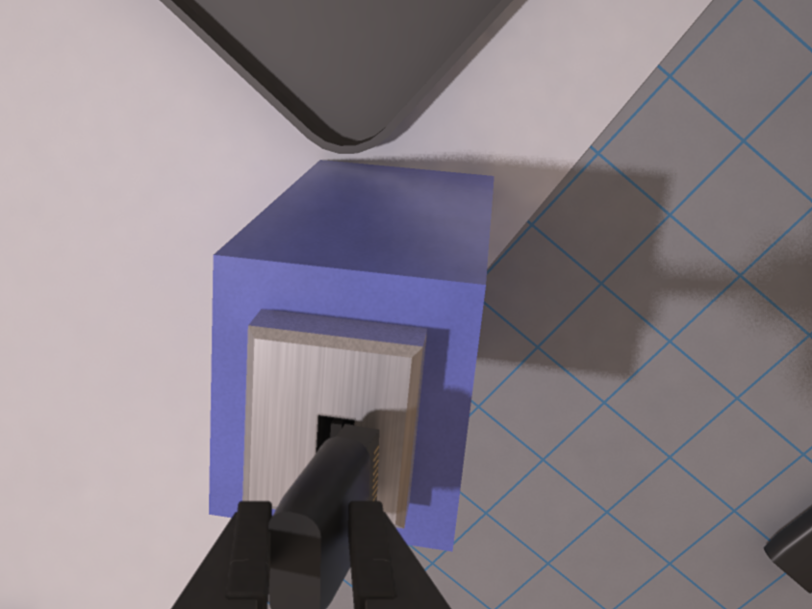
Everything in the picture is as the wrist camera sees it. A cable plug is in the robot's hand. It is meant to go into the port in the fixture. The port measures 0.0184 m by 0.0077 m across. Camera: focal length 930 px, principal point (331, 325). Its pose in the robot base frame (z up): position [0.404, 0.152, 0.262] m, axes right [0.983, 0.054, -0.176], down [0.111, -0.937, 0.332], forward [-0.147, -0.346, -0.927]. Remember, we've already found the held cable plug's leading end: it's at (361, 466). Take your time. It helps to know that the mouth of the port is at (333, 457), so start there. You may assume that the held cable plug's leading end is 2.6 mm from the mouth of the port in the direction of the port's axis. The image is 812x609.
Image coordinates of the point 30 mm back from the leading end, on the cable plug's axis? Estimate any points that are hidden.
(312, 542)

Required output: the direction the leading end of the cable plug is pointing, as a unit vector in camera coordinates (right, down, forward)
[0.31, -0.31, 0.90]

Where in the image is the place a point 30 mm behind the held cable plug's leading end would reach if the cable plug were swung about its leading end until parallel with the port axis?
(336, 548)

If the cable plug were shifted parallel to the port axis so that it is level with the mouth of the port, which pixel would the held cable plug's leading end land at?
(363, 460)

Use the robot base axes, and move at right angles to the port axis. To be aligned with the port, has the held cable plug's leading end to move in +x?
no

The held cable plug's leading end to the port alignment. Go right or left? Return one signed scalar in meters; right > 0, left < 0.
-0.0060

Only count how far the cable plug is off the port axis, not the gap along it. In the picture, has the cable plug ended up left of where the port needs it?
No

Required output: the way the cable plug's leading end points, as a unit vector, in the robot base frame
[0.14, -0.01, -0.99]

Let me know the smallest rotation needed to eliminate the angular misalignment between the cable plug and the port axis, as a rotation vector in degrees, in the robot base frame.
[0, 8, 0]

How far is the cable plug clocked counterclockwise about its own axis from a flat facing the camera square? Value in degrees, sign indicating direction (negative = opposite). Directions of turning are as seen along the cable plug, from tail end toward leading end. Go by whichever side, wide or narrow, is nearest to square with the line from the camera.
27.5

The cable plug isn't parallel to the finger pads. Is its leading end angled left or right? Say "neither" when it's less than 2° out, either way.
right

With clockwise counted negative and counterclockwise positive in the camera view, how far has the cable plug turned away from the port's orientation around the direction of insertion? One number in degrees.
+2.9°

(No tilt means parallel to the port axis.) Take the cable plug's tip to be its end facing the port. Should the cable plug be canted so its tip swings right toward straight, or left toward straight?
Left

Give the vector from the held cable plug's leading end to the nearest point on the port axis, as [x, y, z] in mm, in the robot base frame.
[-6.2, -0.1, 0.0]
